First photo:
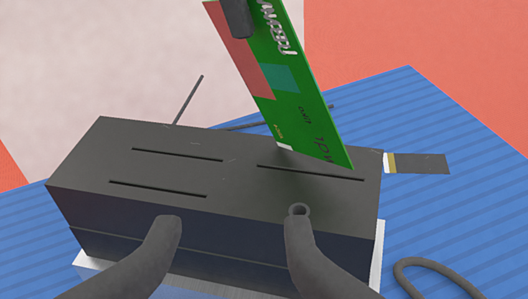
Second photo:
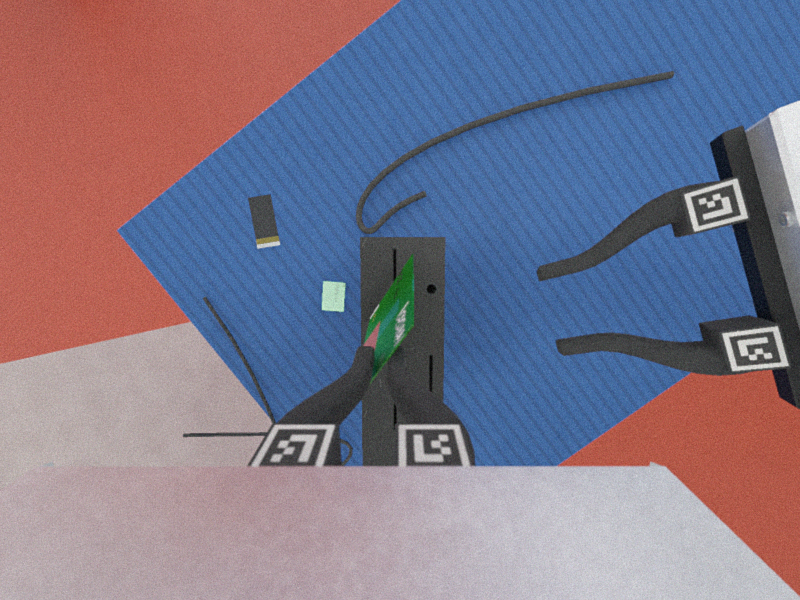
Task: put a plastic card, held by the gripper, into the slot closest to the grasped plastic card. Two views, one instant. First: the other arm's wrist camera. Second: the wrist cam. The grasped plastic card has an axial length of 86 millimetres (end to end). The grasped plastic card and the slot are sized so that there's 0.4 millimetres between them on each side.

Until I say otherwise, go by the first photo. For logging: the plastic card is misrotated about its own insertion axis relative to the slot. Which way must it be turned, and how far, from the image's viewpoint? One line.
counterclockwise 32 degrees
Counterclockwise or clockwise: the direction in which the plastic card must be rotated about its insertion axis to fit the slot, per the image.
counterclockwise
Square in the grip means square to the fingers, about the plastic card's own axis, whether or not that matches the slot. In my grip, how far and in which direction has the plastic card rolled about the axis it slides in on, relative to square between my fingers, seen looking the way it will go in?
32° clockwise
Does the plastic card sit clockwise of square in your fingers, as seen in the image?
Yes
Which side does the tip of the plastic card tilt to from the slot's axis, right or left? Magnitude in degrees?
21° right
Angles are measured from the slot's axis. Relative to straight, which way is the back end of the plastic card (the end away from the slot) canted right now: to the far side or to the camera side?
Far side
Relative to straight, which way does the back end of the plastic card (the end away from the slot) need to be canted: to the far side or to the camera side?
Camera side
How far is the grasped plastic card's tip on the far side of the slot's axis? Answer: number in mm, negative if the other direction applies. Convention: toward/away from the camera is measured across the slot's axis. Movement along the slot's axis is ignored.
+2.1
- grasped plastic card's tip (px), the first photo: [312, 156]
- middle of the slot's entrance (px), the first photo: [309, 172]
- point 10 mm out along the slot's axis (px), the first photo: [309, 158]
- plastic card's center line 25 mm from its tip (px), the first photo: [293, 117]
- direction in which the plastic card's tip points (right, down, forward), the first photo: [0.42, 0.74, 0.52]
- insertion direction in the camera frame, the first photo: [0.08, 0.73, 0.68]
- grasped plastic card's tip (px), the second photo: [390, 287]
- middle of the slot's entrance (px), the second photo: [394, 289]
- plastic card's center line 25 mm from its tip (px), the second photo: [388, 304]
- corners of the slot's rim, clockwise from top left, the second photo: [393, 250], [395, 250], [395, 327], [393, 327]
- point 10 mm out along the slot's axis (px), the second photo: [394, 289]
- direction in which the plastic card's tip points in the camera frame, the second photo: [0.04, -0.44, 0.90]
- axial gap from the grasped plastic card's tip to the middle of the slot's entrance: 9.1 mm
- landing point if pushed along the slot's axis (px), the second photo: [391, 286]
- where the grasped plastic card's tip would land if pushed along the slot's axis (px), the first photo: [312, 169]
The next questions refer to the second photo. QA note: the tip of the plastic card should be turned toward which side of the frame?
Left
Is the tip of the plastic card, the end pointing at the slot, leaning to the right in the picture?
Yes
